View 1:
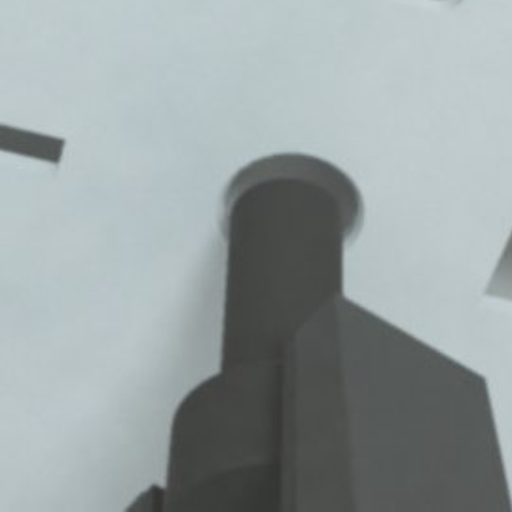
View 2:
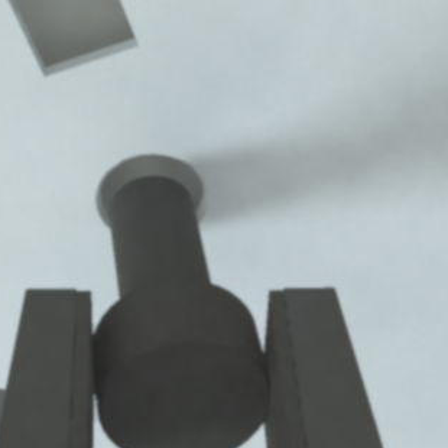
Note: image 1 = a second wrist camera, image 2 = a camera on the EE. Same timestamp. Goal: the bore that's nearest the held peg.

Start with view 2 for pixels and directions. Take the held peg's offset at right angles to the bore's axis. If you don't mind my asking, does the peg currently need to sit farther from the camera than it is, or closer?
closer
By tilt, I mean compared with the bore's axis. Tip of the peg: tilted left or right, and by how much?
Left by 5°
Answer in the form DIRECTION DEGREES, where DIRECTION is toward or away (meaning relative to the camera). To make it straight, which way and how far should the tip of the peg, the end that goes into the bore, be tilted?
toward 3
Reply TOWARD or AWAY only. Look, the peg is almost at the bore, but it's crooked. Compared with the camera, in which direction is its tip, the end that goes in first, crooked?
AWAY
